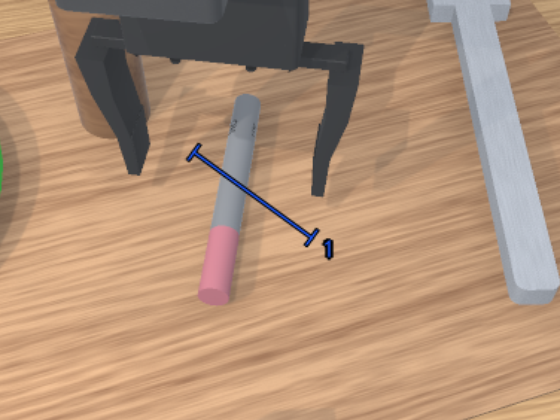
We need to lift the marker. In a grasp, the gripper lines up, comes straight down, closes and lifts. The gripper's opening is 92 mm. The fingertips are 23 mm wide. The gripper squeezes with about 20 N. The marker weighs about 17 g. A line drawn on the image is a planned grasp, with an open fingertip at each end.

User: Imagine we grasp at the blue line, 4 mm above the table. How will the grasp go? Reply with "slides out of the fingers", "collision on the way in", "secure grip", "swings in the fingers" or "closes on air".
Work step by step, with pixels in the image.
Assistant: Open fingertips: (193, 152) and (311, 237)
Way in: clear.
The fingers overlap it by 12 mm from their tips.
Width at the pads: 28 mm
Once gripped, the pads press on it head-on.
Weight: about 17 g
Center of mass: (231, 192), 12 mm horizontally from the middle of where it's gripped
The pads can hold that.
Answer: secure grip
